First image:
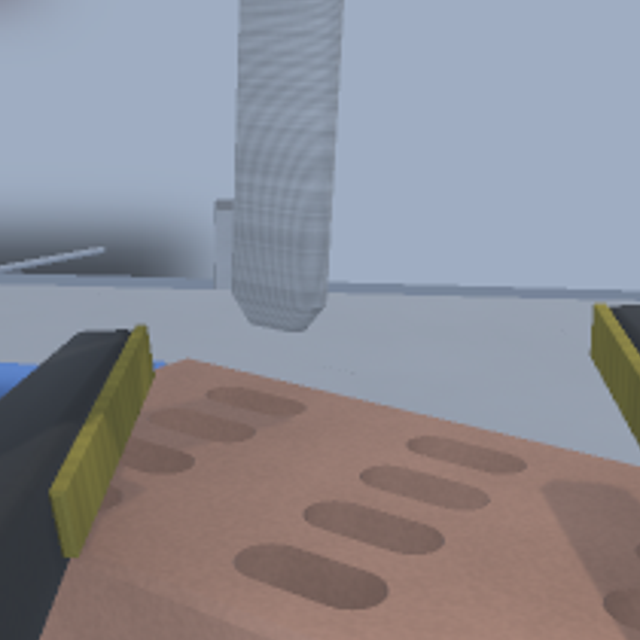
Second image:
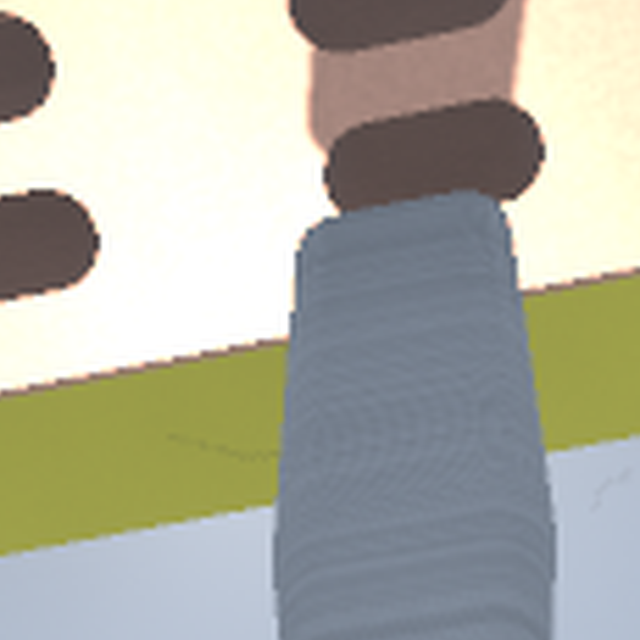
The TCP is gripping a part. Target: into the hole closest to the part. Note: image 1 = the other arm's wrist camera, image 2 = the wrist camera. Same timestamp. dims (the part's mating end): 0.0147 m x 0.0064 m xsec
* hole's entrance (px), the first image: (255, 400)
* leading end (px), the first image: (277, 325)
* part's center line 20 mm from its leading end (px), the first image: (283, 182)
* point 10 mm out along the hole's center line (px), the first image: (258, 334)
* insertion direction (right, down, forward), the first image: [-0.06, 0.96, 0.29]
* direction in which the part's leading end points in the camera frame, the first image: [-0.06, 0.96, 0.29]
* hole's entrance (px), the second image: (433, 163)
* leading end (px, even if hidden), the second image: (403, 231)
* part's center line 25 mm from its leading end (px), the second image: (407, 356)
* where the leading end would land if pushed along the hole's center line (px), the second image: (401, 184)
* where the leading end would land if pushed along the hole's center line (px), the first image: (274, 402)
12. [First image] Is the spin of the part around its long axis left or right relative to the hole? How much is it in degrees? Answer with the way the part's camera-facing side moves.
1° left
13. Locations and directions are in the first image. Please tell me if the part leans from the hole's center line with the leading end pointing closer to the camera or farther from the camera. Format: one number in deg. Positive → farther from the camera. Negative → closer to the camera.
0
